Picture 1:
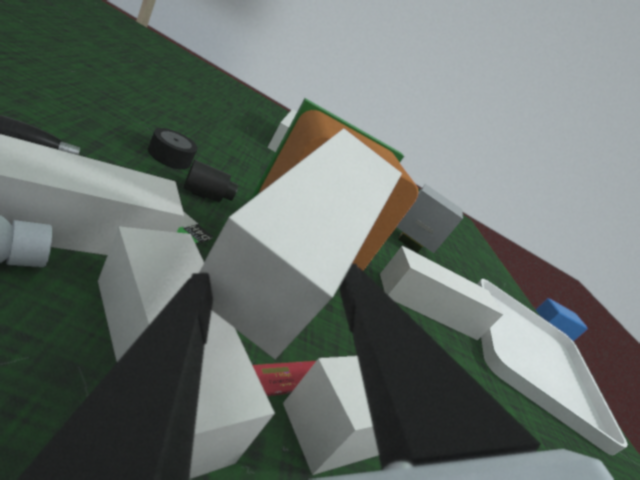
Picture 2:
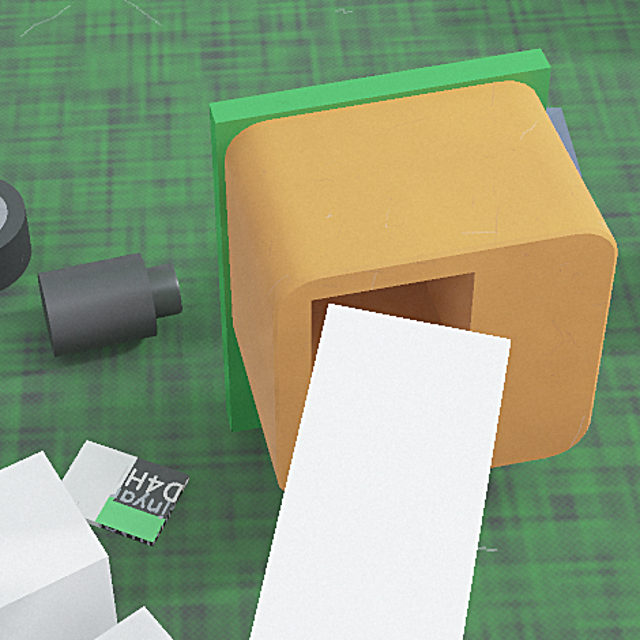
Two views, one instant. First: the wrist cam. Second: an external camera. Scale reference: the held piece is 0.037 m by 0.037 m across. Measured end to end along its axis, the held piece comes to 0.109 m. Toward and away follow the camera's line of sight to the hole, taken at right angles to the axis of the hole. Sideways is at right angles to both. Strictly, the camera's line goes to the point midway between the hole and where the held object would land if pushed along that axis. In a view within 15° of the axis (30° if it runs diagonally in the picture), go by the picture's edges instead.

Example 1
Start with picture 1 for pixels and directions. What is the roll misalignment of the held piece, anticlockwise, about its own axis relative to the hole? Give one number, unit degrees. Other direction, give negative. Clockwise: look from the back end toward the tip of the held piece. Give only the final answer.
-2
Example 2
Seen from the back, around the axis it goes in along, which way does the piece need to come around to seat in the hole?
Counterclockwise
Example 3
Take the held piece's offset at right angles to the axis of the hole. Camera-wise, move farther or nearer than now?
Farther
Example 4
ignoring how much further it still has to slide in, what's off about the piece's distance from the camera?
it's too close
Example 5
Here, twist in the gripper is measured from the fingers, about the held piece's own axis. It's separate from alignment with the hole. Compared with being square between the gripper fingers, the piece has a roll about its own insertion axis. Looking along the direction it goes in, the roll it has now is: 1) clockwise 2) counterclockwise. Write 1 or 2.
1
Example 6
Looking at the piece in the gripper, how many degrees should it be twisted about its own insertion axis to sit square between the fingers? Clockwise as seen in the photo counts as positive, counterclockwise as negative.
-32°
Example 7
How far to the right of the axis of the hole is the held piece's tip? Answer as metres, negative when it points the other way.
0.0123
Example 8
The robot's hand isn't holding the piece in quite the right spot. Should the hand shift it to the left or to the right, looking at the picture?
It should shift it to the left.
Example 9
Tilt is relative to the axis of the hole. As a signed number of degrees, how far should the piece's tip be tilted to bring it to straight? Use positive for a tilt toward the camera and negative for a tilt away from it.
+14°
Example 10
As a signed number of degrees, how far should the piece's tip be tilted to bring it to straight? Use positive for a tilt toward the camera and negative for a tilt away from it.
+14°
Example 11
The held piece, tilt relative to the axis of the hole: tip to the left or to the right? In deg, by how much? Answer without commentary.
24° right
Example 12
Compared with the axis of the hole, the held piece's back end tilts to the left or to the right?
left
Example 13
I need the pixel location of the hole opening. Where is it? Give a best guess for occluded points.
(333, 188)
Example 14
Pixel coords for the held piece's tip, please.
(352, 177)
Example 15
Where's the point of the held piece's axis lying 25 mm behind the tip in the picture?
(338, 195)
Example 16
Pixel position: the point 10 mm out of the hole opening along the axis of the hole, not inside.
(335, 195)
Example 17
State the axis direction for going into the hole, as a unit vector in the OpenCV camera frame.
[-0.12, -0.54, 0.83]
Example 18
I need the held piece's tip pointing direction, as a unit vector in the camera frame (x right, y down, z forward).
[0.35, -0.46, 0.82]
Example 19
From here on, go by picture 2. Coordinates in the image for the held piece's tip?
(412, 367)
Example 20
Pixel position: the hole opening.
(390, 342)
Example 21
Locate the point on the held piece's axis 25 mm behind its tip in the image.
(391, 471)
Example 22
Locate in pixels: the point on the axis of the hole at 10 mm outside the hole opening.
(403, 375)
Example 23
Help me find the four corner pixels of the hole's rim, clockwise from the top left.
(310, 300), (475, 271), (465, 381), (311, 408)
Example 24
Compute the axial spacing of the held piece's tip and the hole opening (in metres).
0.0225
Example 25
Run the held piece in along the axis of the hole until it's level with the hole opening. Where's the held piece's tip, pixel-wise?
(383, 291)
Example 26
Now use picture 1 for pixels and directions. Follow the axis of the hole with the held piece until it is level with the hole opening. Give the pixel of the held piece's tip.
(345, 161)
